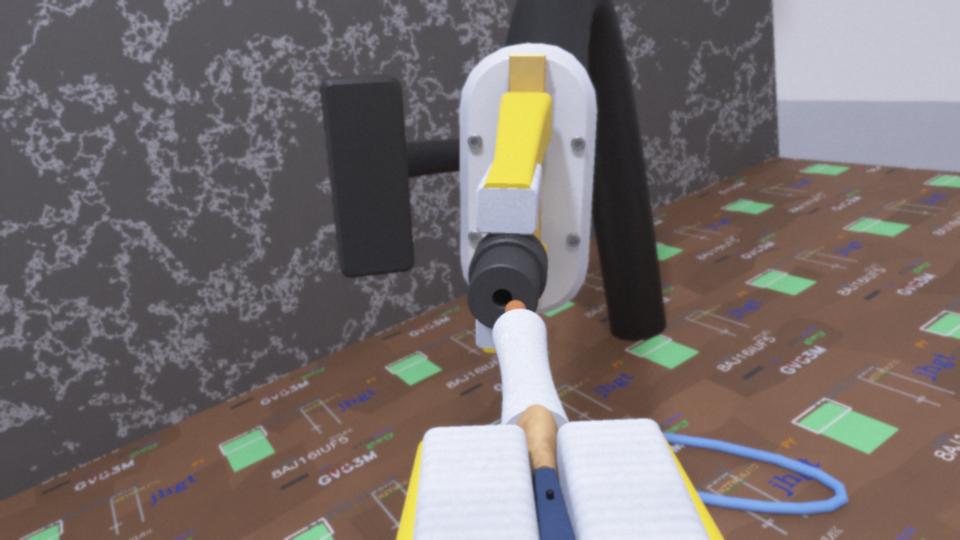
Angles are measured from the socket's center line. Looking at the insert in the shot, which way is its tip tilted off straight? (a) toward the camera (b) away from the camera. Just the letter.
b

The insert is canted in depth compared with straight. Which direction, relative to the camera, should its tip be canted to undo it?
Toward the camera

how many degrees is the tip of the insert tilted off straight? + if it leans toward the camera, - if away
-3.1°

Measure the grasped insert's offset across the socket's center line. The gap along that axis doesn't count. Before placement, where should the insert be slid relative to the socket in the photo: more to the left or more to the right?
It should be slid more to the left.

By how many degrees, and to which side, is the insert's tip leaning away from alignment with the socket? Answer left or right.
6.6 degrees, left

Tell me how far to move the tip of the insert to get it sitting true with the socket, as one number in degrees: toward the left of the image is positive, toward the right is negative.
-6.6°

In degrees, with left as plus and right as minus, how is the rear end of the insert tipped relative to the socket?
-6.6°

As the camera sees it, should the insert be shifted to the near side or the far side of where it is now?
the far side
